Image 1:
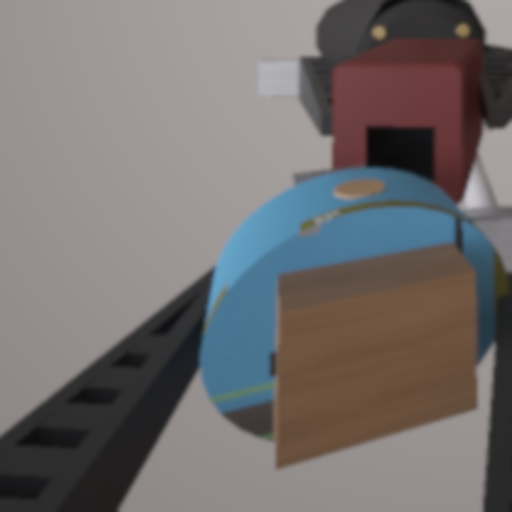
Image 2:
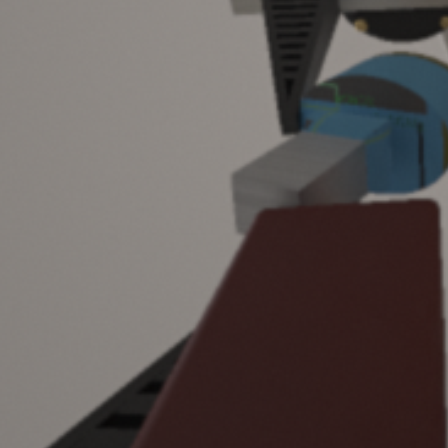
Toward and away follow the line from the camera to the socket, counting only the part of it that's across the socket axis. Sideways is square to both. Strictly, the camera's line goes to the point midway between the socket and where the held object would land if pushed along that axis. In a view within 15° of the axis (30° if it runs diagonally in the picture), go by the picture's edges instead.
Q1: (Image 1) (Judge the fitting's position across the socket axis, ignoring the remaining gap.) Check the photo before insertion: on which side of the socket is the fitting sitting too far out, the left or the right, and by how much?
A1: The left, 17 mm
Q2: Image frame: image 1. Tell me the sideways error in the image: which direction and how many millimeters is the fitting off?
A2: Left, 17 mm
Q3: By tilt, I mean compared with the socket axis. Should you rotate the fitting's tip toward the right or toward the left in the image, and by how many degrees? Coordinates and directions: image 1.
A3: Toward the right, 25.3°
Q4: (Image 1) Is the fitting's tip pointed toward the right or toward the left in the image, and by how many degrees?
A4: Toward the left, 25.3°
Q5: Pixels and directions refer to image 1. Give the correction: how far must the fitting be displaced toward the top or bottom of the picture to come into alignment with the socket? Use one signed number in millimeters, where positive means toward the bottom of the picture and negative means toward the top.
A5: -9 mm
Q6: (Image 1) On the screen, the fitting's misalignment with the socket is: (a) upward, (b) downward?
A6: (b) downward
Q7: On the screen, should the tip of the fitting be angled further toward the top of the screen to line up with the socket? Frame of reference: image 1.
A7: Yes
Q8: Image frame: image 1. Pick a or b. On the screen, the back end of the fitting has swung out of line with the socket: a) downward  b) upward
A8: b
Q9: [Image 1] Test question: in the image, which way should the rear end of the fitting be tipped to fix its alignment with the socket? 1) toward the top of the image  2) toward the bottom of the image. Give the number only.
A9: 2
